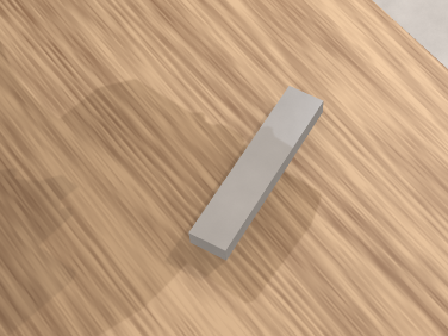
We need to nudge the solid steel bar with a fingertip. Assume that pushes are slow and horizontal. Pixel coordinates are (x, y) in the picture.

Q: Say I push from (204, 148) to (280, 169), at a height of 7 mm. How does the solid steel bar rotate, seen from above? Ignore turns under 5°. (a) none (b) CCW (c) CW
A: c
